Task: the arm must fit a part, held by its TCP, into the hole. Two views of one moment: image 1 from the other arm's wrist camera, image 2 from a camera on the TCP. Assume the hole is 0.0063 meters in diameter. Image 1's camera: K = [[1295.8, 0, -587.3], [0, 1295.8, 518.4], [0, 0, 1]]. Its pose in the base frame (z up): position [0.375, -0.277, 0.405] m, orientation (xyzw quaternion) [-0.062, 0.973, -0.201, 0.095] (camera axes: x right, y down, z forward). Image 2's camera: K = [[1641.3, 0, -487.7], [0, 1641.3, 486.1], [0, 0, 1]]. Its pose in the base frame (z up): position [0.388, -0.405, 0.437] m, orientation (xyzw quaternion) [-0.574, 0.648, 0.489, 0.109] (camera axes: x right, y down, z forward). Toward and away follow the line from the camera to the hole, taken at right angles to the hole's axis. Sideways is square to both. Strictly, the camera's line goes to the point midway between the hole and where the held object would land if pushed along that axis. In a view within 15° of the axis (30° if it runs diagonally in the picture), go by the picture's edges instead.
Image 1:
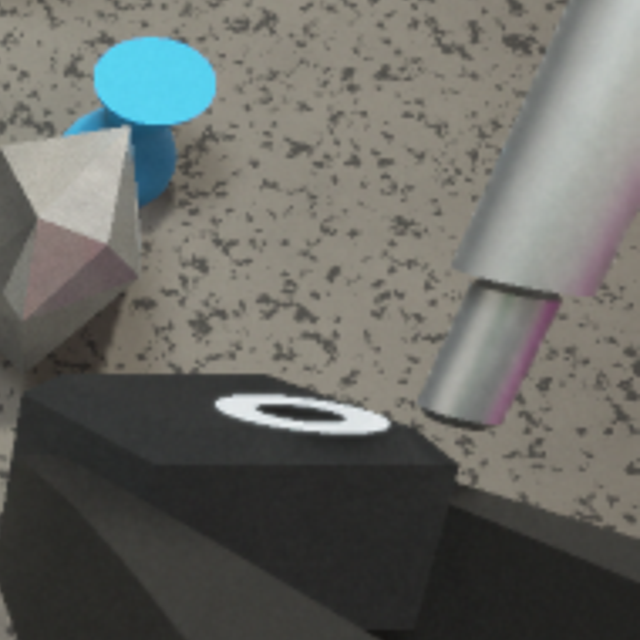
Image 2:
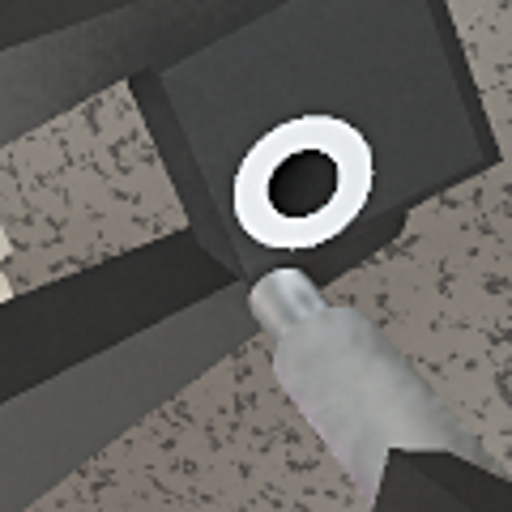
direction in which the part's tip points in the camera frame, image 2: [0.01, -0.56, 0.83]
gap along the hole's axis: 0.8 mm
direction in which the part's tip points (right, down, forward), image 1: [-0.12, 0.91, 0.40]
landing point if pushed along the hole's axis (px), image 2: (274, 289)
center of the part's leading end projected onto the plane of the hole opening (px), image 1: (451, 432)
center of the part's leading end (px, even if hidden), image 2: (277, 292)
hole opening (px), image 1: (299, 413)

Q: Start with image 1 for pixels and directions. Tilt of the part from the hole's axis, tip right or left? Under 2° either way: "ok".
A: left

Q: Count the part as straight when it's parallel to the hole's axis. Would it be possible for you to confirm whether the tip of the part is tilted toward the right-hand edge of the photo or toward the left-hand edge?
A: It is tilted toward the left-hand edge.
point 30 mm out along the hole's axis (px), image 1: (393, 13)
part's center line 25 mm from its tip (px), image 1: (615, 79)
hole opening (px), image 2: (302, 183)
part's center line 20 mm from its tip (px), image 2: (370, 407)
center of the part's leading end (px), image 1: (454, 422)
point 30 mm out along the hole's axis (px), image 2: (480, 297)

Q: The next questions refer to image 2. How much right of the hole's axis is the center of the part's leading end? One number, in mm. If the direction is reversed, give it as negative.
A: -0.6
